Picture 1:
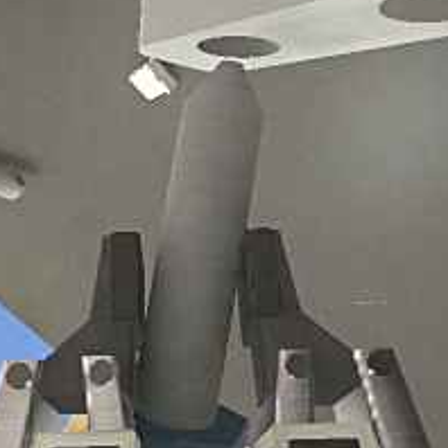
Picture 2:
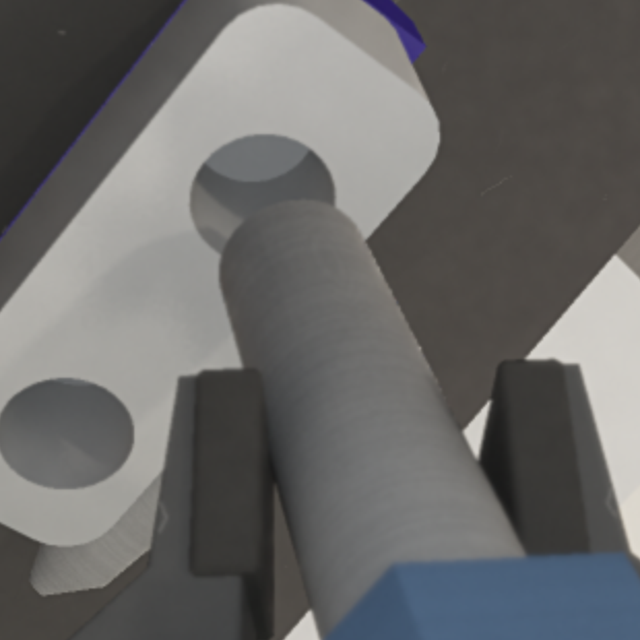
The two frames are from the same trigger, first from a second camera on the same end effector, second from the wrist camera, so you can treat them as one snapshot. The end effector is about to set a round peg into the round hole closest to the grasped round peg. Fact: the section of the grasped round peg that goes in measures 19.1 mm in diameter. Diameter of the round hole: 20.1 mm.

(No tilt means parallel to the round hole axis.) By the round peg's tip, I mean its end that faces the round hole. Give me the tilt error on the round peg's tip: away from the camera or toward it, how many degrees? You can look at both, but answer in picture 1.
Away from the camera, 2°
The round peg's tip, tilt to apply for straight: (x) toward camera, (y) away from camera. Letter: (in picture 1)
x
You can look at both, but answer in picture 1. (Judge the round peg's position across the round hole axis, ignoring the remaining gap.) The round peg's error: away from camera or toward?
Toward the camera.
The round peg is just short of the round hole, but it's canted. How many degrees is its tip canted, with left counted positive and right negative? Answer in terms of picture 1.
-7°
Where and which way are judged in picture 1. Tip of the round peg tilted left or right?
Right
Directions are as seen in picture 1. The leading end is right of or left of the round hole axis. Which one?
left
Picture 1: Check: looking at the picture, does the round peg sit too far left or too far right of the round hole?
Too far left
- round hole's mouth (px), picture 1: [238, 47]
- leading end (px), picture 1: [231, 63]
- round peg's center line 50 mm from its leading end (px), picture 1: [195, 274]
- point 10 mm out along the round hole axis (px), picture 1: [236, 88]
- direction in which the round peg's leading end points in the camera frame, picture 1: [0.17, -0.98, 0.11]
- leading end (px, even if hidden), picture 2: [276, 224]
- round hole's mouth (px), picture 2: [263, 201]
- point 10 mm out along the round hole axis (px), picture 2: [267, 235]
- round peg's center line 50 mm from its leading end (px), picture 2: [370, 461]
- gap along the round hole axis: 4.3 mm
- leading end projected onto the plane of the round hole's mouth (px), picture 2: [274, 209]
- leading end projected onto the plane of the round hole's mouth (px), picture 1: [232, 45]
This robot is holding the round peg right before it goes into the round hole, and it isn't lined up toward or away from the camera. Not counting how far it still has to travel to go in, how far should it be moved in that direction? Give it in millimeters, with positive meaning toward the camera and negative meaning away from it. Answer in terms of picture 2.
+1.5 mm
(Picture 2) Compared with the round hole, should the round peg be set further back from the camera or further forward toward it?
Further forward
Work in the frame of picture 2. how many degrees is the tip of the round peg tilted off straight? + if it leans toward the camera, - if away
+2°
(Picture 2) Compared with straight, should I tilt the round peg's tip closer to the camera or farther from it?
Farther from the camera.
